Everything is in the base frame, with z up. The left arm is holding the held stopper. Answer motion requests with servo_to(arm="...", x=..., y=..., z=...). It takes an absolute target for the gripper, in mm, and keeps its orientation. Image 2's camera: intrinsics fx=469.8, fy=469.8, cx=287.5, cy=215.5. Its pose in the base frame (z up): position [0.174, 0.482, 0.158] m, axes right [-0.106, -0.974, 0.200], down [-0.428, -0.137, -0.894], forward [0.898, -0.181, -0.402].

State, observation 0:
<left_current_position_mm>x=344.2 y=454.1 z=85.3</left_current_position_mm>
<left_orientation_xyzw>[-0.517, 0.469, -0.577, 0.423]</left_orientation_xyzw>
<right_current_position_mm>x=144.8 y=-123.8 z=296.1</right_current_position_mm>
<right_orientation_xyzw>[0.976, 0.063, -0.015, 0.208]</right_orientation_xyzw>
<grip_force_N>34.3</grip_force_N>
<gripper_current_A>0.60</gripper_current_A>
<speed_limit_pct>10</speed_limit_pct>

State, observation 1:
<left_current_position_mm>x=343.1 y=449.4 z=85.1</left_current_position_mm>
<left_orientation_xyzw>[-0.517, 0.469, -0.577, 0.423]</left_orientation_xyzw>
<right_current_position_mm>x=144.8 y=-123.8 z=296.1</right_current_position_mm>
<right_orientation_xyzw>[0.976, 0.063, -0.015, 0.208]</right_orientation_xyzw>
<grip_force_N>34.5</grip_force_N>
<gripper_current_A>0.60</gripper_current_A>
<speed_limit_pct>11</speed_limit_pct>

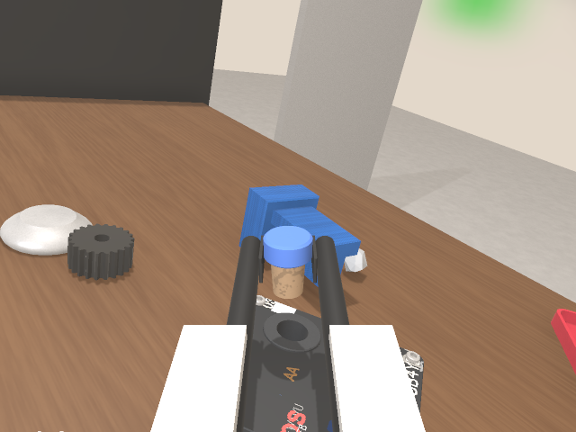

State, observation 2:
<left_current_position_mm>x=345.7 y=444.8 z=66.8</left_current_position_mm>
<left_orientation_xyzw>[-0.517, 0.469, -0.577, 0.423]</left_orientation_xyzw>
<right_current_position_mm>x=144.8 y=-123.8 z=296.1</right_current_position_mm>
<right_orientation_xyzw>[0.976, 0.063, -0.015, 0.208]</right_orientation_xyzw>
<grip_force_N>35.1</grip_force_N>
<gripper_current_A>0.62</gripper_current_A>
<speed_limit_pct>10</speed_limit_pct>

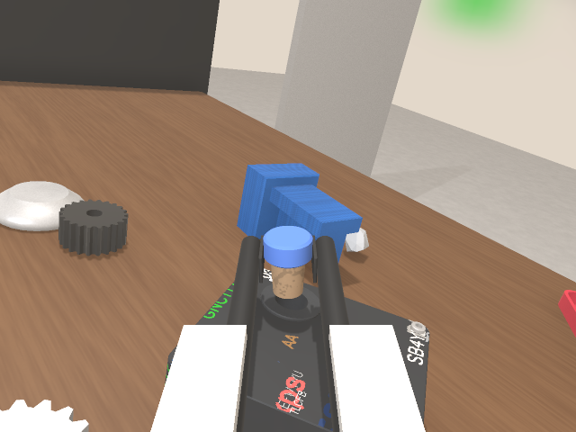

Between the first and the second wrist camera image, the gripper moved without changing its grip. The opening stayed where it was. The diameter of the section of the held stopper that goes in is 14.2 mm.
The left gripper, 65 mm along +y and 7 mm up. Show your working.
Now at x=345.7 y=444.8 z=66.8
Move by x=0.0 y=65.0 z=7.0
x: 345.7 + 0.0 = 345.7
y: 444.8 + 65.0 = 509.8
z: 66.8 + 7.0 = 73.8
=> servo_to(arm="left", x=345.7, y=509.8, z=73.8)
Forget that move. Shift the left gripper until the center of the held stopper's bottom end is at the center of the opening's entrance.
servo_to(arm="left", x=346.9, y=442.0, z=61.4)
